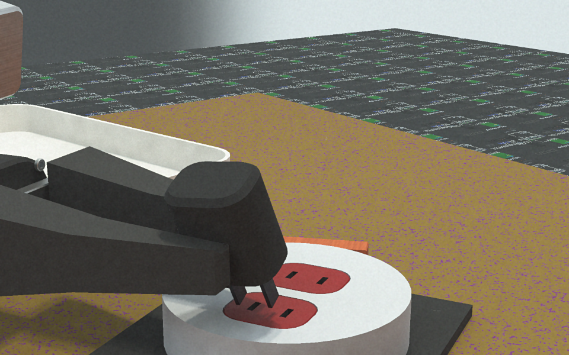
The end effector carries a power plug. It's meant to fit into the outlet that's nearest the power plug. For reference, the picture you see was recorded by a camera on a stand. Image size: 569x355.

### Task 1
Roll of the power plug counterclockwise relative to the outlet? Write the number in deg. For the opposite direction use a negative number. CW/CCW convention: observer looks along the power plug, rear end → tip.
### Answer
0
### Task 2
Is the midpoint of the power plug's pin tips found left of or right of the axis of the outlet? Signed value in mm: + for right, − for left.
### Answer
-4.3
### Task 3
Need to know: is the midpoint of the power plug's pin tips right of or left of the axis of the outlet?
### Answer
Left
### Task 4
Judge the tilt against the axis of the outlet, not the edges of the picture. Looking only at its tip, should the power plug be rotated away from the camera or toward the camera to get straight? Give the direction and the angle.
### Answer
Toward the camera, 18°
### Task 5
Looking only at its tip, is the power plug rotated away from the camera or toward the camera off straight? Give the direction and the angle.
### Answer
Away from the camera, 18°
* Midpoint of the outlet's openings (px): (270, 309)
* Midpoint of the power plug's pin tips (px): (257, 300)
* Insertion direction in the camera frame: [-0.01, 0.96, 0.29]
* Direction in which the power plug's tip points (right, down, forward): [0.27, 0.79, 0.55]
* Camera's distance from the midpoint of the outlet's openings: 31.9 cm
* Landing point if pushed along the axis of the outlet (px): (257, 310)
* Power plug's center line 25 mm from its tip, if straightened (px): (257, 233)
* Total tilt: 24°
